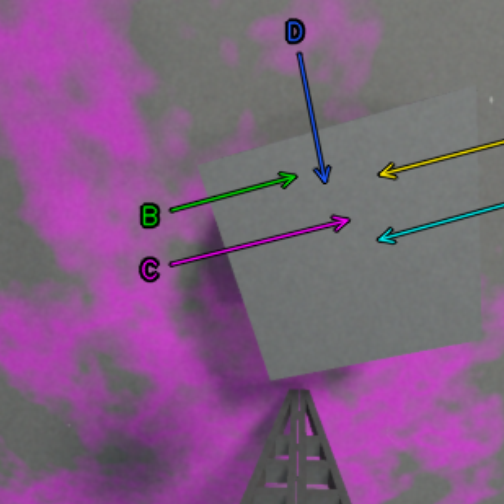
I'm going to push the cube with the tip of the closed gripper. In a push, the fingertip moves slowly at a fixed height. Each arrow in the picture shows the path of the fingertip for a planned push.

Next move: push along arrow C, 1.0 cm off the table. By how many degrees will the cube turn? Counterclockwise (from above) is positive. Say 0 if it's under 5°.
0
